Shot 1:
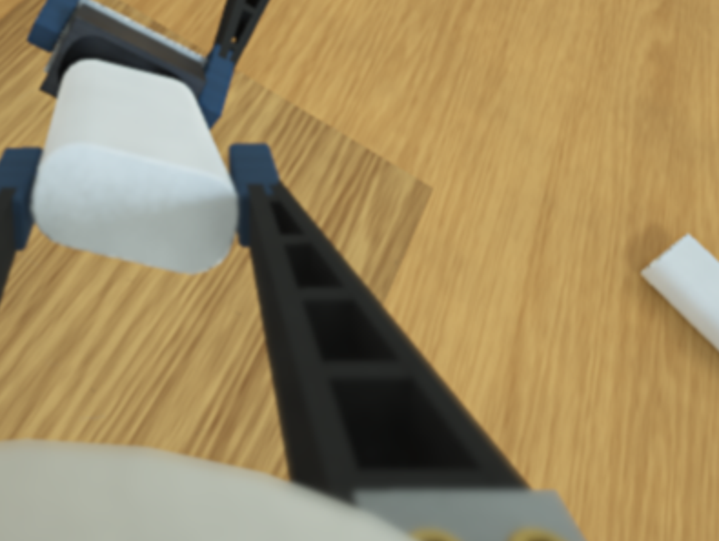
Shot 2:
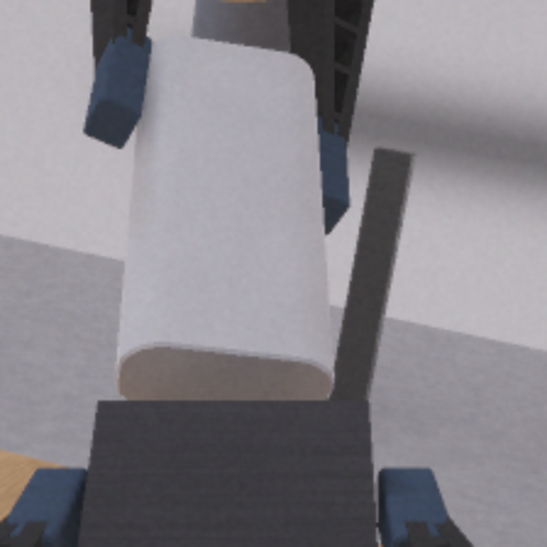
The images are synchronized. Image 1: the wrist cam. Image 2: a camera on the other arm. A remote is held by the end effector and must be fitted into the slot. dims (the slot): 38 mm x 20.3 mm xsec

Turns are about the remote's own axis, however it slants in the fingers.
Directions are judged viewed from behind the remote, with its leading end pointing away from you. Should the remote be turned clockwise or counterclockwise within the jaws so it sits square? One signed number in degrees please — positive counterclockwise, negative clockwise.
16
